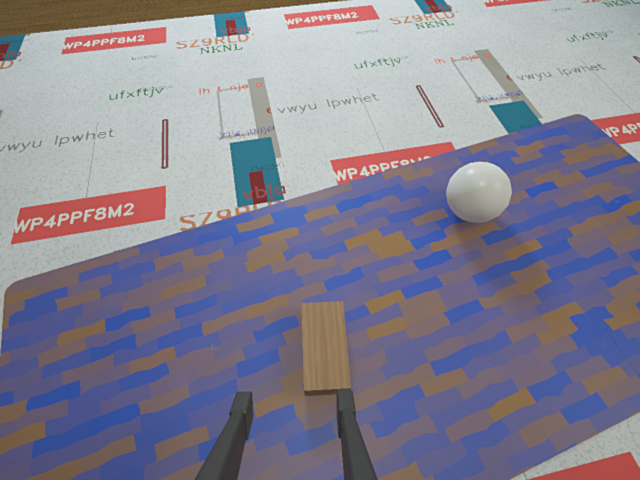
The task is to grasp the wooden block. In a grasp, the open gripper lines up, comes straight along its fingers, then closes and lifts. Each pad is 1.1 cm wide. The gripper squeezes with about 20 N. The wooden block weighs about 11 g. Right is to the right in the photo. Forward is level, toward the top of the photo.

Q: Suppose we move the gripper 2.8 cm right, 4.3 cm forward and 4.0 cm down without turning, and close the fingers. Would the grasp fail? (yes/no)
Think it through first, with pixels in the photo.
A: Open fingertips: (317, 339) and (379, 338)
Their height above the table: 0.9 cm
Way in: a finger hits the wooden block at (306, 362).
Answer: yes

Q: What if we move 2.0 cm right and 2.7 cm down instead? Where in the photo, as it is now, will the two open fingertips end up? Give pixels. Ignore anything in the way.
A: (300, 414) and (373, 413)

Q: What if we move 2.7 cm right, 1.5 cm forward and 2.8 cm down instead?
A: (315, 383) and (385, 382)

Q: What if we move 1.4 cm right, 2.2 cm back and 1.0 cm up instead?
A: (281, 459) and (375, 457)

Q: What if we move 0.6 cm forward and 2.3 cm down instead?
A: (260, 399) and (334, 398)
